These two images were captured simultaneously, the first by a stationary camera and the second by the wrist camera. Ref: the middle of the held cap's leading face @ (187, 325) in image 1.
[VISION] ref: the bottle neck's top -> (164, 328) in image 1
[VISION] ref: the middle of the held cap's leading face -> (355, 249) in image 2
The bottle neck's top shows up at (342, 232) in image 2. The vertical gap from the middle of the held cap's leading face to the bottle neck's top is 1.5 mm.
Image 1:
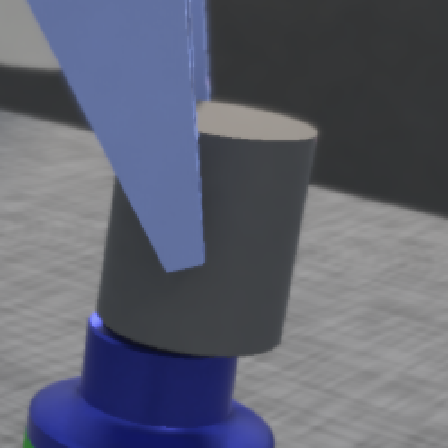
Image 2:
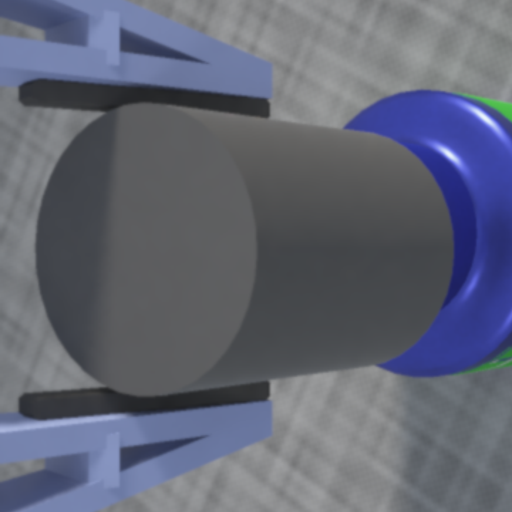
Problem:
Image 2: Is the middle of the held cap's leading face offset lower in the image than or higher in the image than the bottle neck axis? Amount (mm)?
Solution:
lower, 1.8 mm
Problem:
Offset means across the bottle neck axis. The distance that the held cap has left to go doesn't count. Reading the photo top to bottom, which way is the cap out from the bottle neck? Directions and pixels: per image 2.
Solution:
Toward the bottom
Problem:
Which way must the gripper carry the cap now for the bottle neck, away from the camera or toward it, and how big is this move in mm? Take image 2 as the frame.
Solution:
Away from the camera, 3.0 mm.
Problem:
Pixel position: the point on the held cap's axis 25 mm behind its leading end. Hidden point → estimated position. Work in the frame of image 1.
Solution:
(217, 135)
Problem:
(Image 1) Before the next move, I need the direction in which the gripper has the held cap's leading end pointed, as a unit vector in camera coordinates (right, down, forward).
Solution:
[-0.12, 0.96, 0.25]
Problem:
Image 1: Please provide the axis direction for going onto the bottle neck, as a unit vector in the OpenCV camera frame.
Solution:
[-0.10, 0.96, 0.24]
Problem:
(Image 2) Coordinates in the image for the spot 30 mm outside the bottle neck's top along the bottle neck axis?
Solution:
(97, 227)
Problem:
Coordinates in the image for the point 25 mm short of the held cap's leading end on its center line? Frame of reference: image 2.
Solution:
(161, 249)
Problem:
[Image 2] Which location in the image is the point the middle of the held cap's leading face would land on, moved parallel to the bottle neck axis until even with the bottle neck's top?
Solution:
(365, 249)
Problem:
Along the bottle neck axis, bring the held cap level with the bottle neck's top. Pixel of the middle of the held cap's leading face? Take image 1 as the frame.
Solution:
(186, 336)
